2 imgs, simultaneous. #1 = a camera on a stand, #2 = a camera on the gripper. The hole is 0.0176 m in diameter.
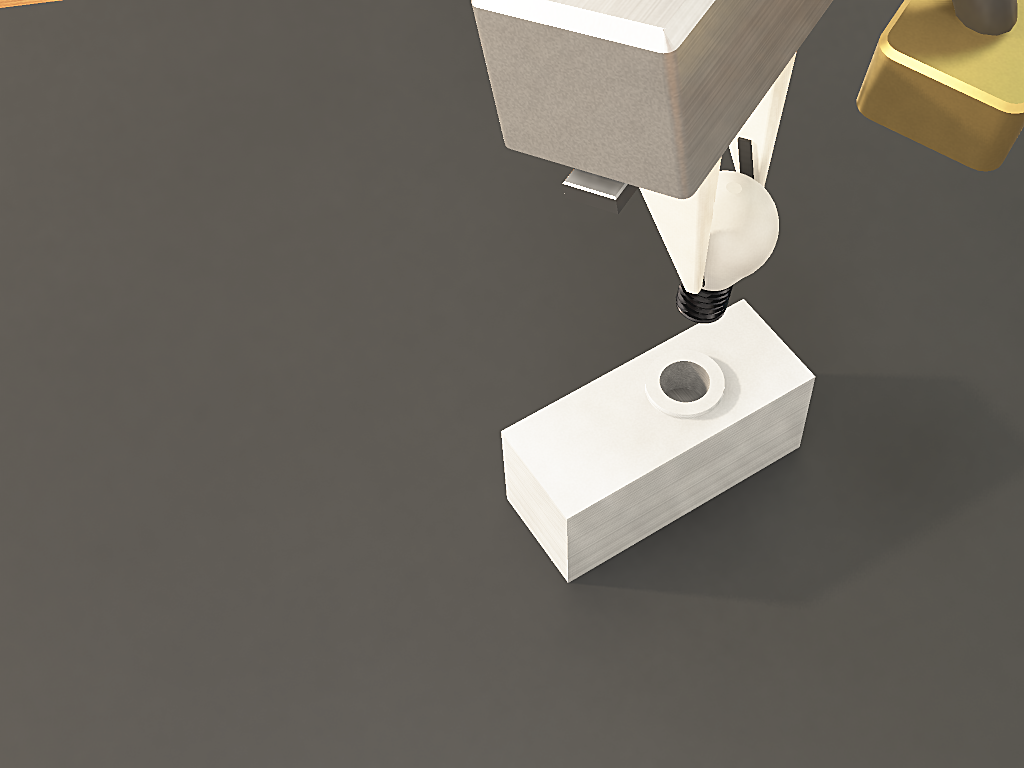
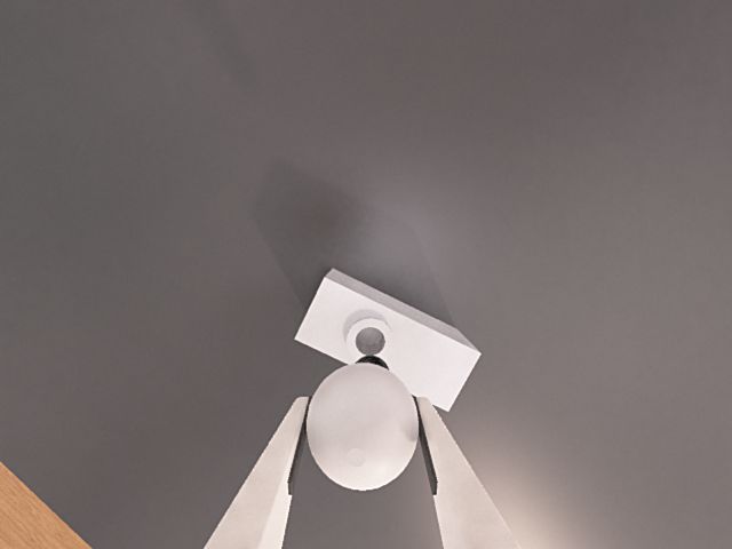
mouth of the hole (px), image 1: (684, 381)
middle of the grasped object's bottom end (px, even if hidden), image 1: (700, 304)
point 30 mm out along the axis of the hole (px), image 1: (689, 330)
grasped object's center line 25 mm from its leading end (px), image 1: (715, 253)
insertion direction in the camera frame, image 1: [0.04, 0.57, 0.82]
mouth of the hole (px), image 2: (370, 341)
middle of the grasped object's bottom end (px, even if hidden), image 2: (370, 373)
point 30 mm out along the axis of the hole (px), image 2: (371, 364)
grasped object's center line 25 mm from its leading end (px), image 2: (366, 401)
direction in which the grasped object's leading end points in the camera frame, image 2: [0.10, -0.03, 0.99]
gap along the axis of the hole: 44.4 mm
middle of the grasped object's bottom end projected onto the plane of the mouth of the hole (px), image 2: (368, 337)
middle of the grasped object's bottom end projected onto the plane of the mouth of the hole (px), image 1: (692, 382)
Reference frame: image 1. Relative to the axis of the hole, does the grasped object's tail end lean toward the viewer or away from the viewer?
away
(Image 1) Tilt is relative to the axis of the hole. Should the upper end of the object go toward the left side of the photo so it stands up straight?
Yes
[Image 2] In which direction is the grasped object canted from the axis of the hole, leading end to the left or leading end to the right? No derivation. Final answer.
right
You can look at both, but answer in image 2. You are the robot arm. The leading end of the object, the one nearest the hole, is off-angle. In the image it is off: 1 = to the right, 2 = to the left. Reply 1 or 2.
1
